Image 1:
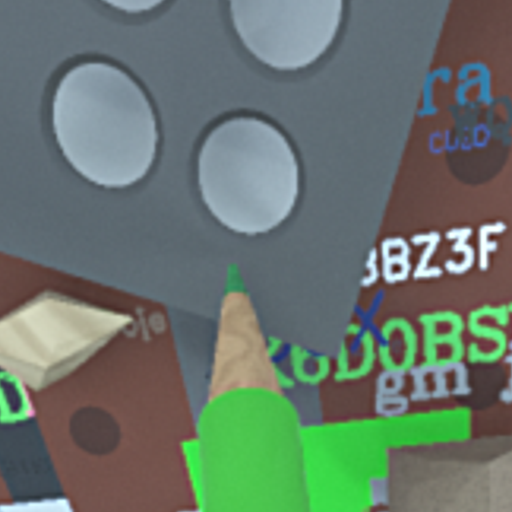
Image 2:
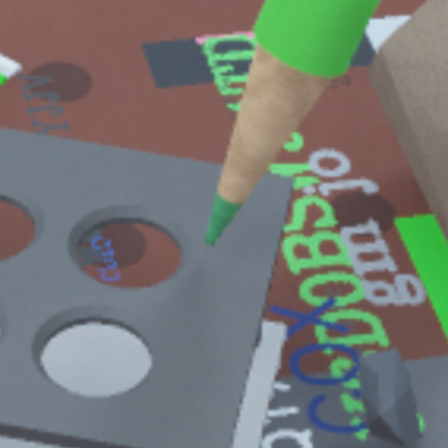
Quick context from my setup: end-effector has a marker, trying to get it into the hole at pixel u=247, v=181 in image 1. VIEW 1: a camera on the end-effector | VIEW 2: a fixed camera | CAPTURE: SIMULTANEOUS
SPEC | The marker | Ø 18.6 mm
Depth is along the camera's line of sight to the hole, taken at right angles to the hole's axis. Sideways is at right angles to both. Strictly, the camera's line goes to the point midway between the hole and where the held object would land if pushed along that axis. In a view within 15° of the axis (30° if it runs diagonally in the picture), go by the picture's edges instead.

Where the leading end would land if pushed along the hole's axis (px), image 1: [234, 262]
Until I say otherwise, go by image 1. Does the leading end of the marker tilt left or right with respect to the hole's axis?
Left
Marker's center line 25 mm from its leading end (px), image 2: [260, 134]
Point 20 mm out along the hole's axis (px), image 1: [237, 208]
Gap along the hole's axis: 3 mm
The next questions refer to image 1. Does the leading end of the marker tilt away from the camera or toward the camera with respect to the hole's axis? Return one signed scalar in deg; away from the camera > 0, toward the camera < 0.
-15
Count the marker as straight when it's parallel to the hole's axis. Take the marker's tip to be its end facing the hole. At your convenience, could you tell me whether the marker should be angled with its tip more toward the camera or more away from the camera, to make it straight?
Away
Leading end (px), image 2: [209, 242]
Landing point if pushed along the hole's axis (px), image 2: [208, 255]
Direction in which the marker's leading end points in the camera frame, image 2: [-0.38, 0.86, 0.35]
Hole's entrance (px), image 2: [129, 245]
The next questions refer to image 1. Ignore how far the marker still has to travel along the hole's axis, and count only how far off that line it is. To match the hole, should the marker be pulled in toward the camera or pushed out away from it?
Pulled in
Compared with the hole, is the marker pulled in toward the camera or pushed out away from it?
Pushed out
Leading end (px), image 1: [233, 267]
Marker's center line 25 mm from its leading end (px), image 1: [241, 353]
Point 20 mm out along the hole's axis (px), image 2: [134, 164]
